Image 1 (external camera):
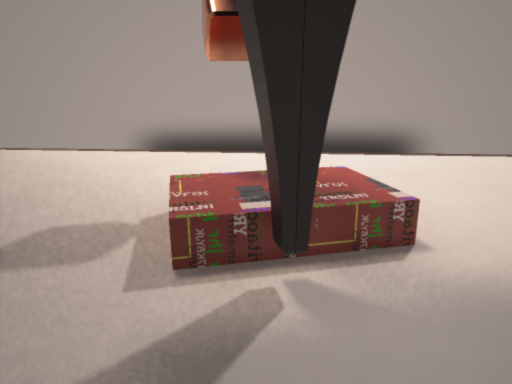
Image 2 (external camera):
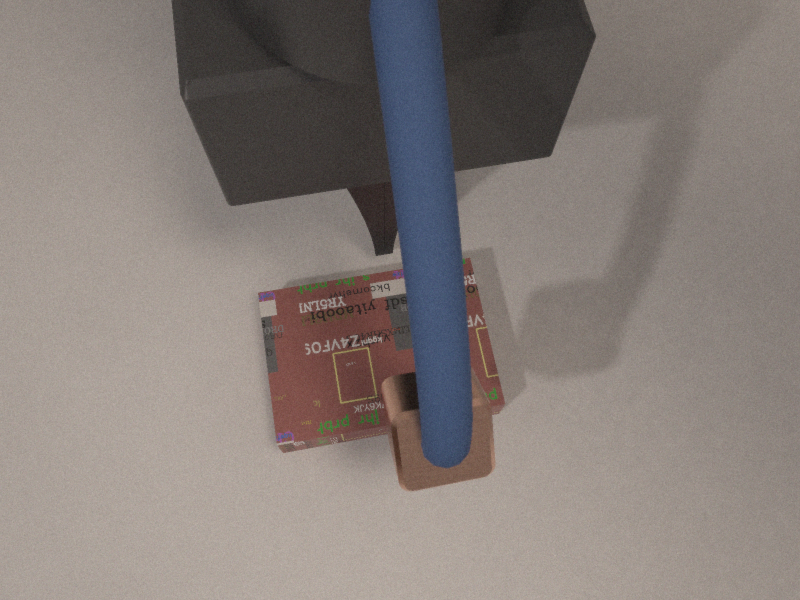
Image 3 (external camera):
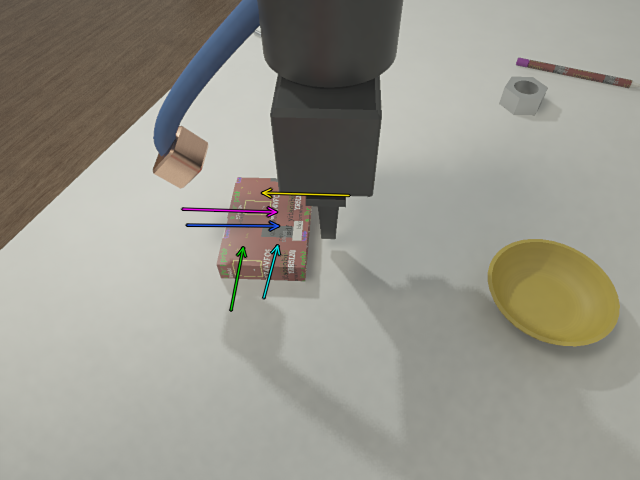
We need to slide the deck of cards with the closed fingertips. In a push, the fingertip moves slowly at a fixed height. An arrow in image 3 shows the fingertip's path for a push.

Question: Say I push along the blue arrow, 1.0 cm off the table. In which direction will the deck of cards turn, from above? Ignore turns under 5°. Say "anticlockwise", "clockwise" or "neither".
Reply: neither
